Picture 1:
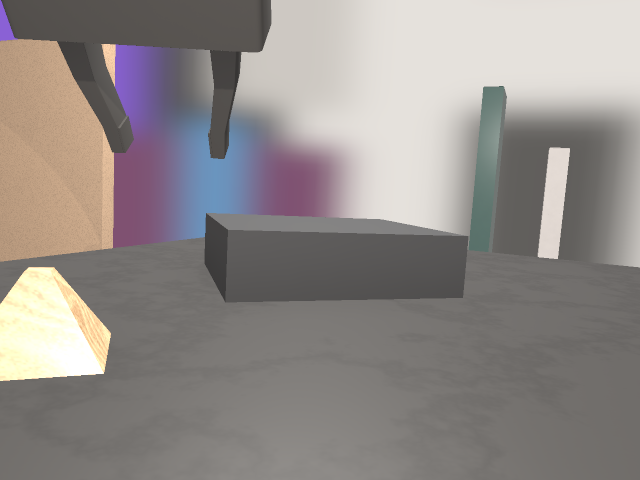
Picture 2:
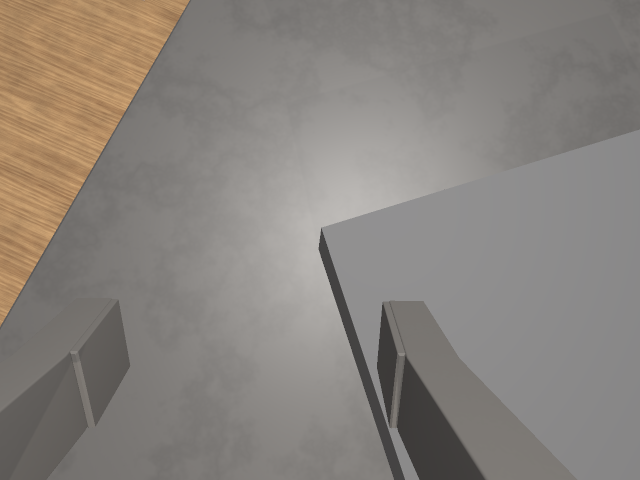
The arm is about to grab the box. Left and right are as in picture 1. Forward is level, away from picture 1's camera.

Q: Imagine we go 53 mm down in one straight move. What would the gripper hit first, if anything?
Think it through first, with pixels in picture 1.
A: Path of the gripper's tip: (171, 148) to (169, 221)
Height above the table: 90 mm to 37 mm
After 43 mm, a finger hits the box at (212, 217).
Answer: The box
